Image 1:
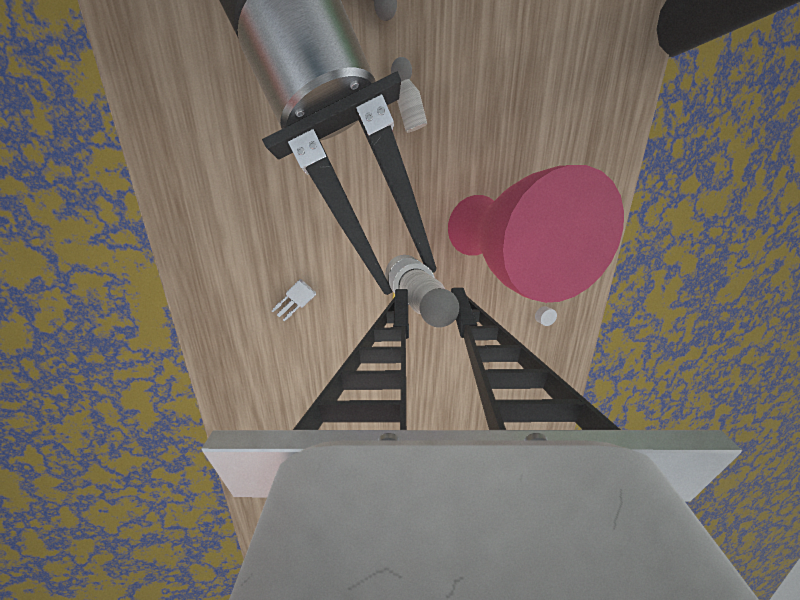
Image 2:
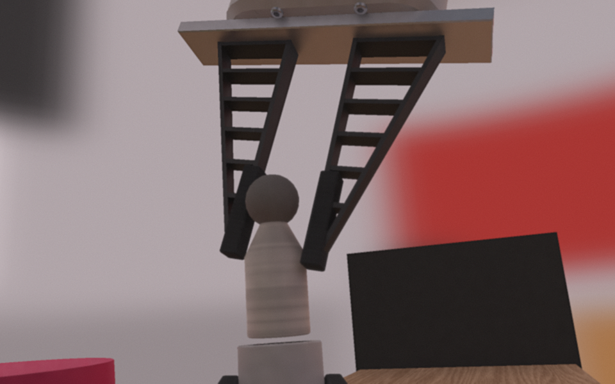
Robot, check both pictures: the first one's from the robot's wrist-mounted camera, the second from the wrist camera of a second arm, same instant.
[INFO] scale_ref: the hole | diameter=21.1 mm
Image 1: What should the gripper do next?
Tilt the gripped figure's back end 3 degrees toward the bottom of the picture, pivoting on its leading end. Then guide it straight in.
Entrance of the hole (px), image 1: (414, 284)
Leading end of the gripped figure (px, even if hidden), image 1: (415, 285)
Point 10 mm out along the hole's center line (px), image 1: (419, 289)
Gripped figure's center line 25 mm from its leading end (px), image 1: (427, 296)
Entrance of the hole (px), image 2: (279, 343)
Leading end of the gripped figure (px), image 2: (279, 335)
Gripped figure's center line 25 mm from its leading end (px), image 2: (275, 259)
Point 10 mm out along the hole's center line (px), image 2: (278, 311)
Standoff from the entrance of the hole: 2.3 mm
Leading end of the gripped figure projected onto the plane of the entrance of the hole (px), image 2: (279, 343)
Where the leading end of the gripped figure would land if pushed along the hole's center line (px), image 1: (414, 284)
